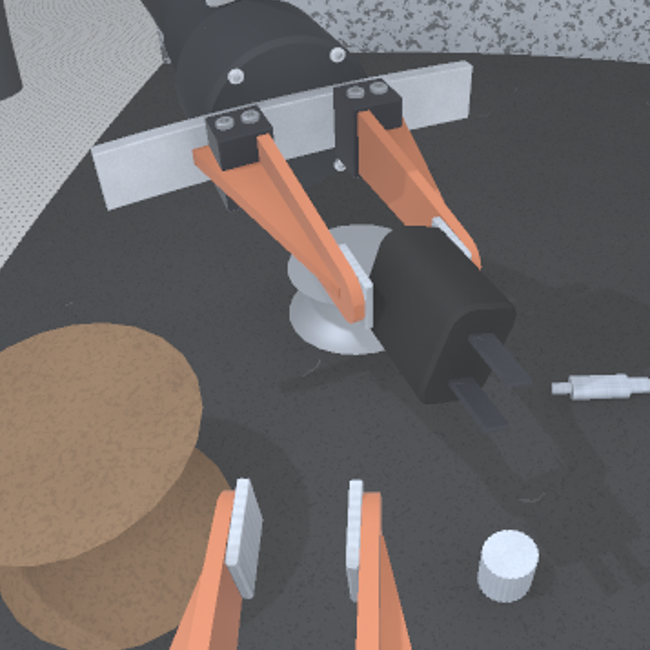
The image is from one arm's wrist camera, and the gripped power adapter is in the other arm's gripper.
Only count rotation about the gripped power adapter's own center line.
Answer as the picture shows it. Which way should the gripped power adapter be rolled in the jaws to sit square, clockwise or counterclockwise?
counterclockwise
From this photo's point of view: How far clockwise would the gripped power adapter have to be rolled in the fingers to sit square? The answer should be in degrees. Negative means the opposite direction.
-19.2
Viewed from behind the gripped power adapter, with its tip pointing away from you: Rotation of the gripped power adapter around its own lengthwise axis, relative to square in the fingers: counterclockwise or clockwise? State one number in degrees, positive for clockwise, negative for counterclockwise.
-19.2
